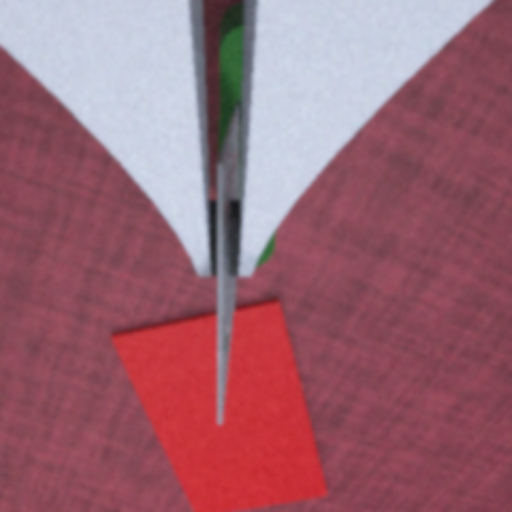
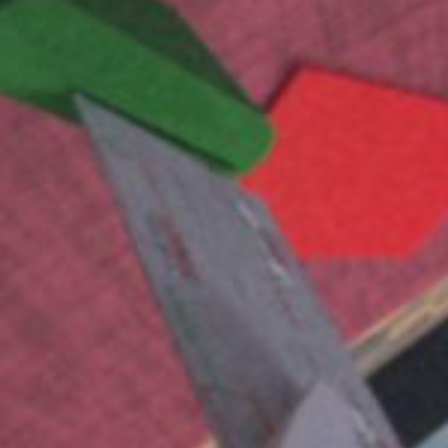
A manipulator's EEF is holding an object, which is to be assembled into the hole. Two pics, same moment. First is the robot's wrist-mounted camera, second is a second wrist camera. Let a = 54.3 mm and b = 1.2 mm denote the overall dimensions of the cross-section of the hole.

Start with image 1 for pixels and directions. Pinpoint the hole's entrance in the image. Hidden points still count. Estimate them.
(237, 182)
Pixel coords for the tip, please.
(237, 190)
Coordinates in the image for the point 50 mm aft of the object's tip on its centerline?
(229, 243)
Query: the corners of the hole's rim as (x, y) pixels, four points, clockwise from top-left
(236, 104), (240, 104), (237, 253), (233, 253)
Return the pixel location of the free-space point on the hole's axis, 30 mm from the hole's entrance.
(239, 228)
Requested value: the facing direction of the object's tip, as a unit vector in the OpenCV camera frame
[0.07, -0.44, 0.90]
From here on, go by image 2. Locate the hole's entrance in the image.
(161, 132)
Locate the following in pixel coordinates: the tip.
(174, 150)
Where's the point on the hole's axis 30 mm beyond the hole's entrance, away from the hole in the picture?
(240, 241)
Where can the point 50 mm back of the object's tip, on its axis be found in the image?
(276, 351)
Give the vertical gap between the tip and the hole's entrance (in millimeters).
5.3 mm
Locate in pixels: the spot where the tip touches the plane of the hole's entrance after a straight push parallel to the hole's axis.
(162, 132)
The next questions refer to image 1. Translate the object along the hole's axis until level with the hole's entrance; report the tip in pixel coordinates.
(237, 183)
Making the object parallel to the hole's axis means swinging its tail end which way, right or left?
right
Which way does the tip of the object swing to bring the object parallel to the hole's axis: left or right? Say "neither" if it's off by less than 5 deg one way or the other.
neither
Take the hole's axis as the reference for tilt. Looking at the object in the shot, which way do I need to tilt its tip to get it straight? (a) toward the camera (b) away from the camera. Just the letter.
a
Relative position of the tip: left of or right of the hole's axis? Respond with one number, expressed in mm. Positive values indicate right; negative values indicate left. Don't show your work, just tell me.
0.0
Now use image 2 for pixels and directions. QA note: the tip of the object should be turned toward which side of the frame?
Left
